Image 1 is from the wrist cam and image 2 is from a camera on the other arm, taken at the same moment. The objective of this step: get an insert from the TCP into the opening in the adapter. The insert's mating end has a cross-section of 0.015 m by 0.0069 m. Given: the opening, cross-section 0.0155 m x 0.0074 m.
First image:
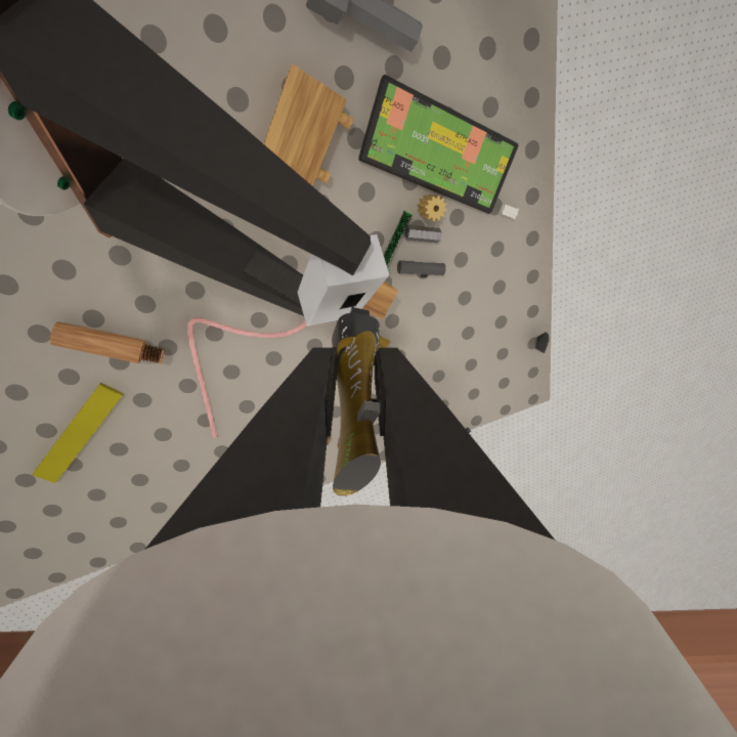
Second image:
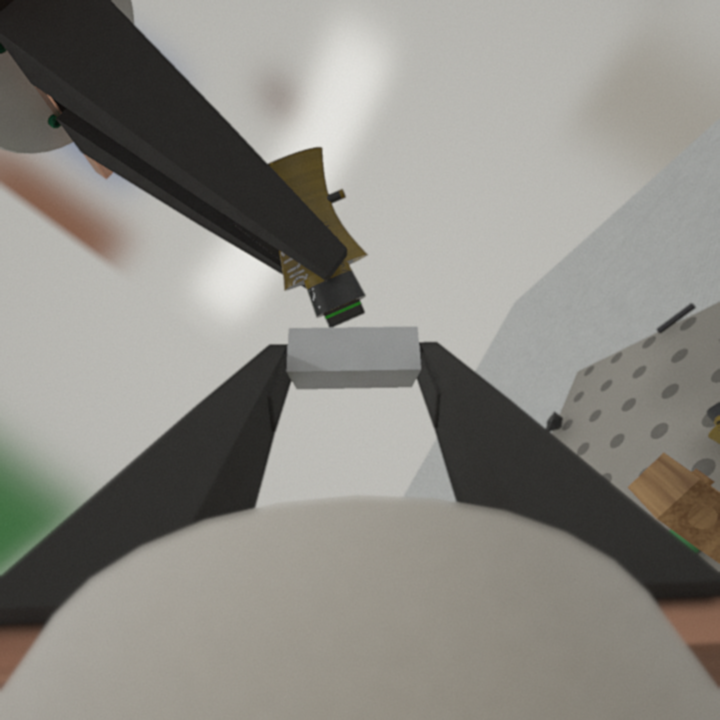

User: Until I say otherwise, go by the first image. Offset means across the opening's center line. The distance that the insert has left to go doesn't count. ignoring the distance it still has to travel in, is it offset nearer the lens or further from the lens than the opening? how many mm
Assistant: nearer the lens, 1.2 mm
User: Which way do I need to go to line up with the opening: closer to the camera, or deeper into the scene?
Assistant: Deeper into the scene.
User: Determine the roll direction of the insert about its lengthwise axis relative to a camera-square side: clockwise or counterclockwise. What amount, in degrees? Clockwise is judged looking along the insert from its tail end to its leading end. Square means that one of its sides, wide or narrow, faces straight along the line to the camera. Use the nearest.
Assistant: 15° clockwise
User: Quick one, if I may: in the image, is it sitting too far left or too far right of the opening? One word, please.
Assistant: left
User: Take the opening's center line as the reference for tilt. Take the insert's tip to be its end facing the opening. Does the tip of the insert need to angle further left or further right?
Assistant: Further left
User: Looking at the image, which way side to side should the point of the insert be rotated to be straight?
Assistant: Left
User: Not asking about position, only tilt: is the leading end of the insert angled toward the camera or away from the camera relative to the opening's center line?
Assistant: away
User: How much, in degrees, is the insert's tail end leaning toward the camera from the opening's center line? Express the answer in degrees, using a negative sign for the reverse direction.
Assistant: 30
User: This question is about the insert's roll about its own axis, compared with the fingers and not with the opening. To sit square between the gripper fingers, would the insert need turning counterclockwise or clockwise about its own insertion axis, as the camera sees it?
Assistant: Counterclockwise
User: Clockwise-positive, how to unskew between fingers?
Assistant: -15°
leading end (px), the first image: (355, 321)
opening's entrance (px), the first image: (352, 301)
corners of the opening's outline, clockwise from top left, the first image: (348, 295), (366, 292), (355, 306), (338, 309)
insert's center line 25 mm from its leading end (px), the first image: (355, 373)
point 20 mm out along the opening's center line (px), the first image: (366, 349)
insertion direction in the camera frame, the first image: [-0.28, -0.95, 0.11]
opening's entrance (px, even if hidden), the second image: (349, 342)
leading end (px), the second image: (347, 321)
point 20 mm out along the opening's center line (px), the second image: (349, 295)
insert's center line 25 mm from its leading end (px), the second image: (321, 260)
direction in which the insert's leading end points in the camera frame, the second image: [0.40, 0.91, 0.08]
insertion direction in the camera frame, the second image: [0.03, 0.94, -0.33]
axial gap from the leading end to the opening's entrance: 0.83 cm
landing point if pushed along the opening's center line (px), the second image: (347, 341)
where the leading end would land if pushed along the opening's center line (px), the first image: (349, 301)
